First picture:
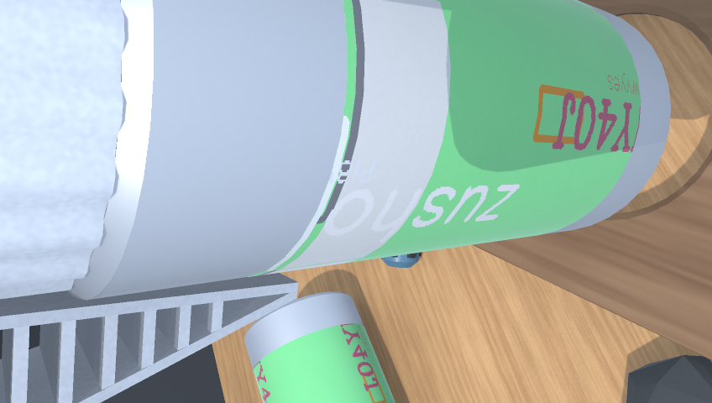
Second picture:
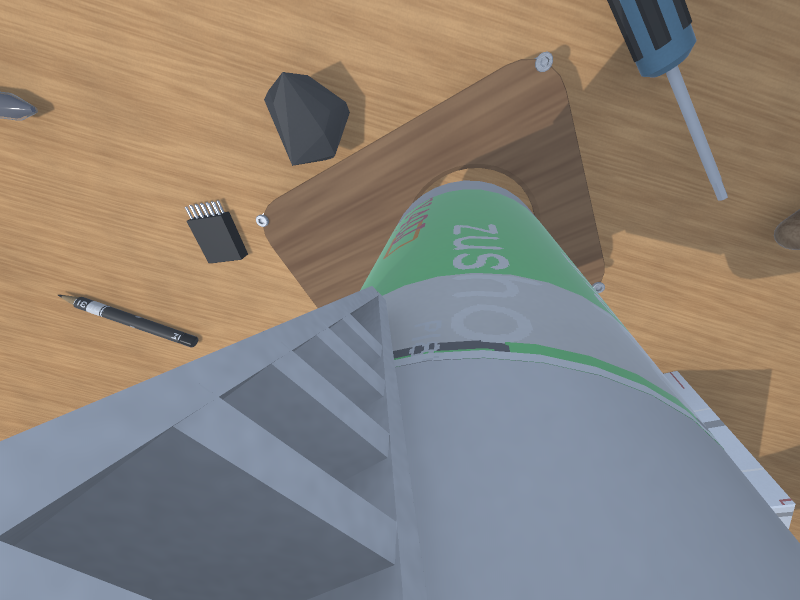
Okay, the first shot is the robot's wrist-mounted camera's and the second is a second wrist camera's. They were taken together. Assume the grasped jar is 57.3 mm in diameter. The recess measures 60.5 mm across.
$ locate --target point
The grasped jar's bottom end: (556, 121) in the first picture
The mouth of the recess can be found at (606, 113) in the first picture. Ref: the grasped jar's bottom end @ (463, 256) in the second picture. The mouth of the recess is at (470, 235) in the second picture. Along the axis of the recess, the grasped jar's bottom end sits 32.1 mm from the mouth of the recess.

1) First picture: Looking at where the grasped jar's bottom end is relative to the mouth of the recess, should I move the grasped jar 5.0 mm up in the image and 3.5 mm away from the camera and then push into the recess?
No. Tilt the grasped jar's back end 3 degrees up in the image, pivoting on its leading end. Then make that move, and guide it straight in.
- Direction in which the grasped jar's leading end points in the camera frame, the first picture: [0.75, -0.04, 0.66]
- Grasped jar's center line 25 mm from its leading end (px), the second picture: (465, 285)
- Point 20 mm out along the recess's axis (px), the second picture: (474, 252)
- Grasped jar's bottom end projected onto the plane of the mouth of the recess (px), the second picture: (459, 229)
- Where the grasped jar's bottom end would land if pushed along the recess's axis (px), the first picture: (612, 132)
